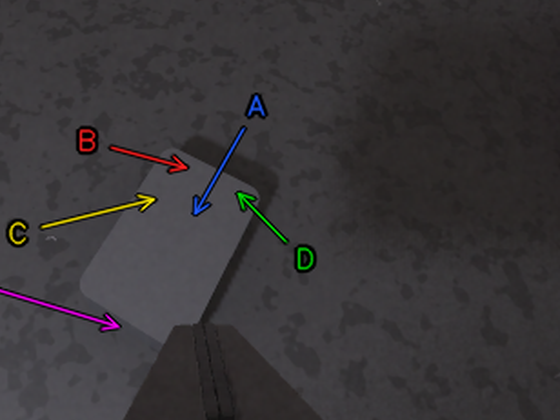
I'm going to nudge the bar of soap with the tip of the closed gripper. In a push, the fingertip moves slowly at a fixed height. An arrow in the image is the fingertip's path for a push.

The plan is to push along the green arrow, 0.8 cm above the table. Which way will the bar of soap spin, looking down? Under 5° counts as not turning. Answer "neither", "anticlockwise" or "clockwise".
anticlockwise
